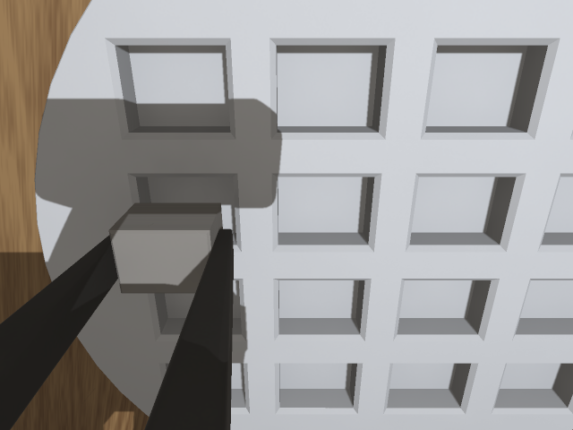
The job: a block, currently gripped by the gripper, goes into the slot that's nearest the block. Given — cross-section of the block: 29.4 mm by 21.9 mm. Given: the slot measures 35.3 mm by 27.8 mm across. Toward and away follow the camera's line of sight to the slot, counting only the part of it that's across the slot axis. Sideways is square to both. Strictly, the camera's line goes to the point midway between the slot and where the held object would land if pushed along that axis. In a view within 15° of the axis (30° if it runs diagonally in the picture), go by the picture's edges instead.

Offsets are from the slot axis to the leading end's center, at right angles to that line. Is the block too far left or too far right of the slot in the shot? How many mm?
Right, 1.4 mm
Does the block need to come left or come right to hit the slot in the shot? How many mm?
Left, 1.4 mm
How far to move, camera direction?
2.0 mm toward the camera.
